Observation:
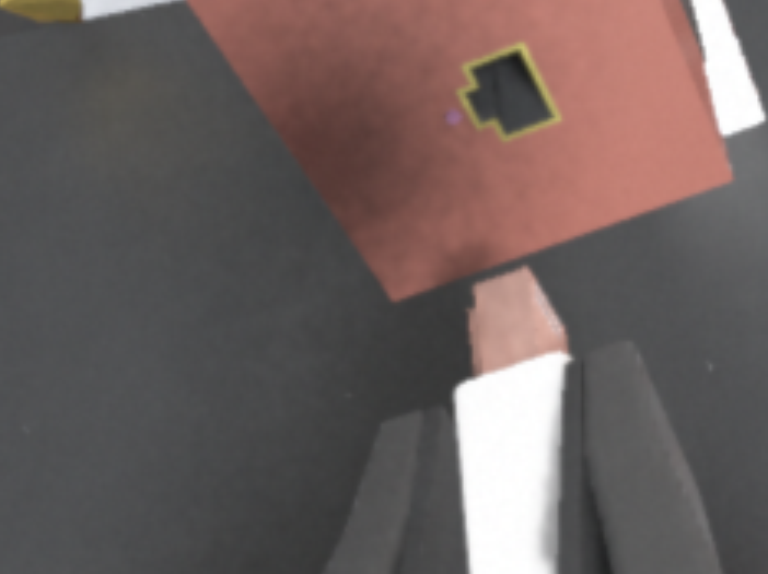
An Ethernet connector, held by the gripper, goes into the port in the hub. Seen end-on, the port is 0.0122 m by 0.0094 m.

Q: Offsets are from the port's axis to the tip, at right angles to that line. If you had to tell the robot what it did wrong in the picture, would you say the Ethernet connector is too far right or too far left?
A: I'd say it's too far left.
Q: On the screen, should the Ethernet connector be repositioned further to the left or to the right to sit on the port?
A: It should be repositioned further to the right.
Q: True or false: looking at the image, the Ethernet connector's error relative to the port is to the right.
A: False
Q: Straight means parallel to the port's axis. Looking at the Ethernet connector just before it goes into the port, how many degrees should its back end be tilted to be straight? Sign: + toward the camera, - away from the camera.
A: +2°
